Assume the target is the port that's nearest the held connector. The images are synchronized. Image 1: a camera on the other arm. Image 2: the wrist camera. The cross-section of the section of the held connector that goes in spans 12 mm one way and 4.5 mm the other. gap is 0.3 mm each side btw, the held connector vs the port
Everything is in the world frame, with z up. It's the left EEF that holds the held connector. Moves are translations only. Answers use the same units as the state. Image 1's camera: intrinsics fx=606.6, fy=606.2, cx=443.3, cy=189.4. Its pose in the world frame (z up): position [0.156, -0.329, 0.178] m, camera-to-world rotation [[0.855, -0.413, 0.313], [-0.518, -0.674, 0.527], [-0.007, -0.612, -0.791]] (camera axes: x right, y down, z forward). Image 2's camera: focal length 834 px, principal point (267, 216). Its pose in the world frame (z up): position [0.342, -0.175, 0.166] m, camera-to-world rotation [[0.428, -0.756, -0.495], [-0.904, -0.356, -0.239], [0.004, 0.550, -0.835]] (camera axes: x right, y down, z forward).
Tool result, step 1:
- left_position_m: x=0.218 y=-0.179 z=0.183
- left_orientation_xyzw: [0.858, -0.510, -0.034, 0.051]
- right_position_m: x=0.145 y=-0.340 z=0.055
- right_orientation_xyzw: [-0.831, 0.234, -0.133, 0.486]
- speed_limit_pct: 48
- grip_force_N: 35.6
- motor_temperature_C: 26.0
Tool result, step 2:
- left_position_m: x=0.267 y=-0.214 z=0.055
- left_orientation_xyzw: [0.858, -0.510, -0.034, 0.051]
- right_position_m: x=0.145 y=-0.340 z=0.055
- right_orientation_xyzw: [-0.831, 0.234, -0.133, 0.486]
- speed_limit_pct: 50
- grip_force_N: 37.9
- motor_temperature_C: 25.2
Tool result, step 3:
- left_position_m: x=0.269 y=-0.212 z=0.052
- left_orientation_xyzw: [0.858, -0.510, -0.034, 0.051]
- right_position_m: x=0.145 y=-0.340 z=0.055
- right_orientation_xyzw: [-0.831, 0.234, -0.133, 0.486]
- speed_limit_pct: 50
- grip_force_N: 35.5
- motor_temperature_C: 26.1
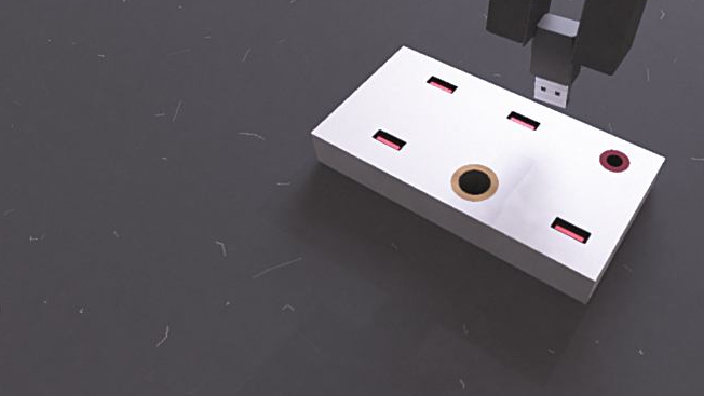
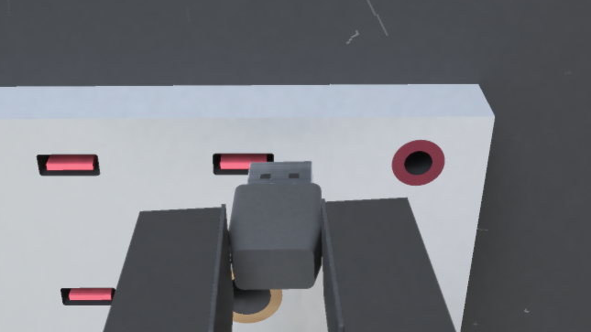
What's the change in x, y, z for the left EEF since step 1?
x=0.051 y=-0.033 z=-0.131
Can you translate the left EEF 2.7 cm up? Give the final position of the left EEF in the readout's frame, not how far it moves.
x=0.269 y=-0.212 z=0.079
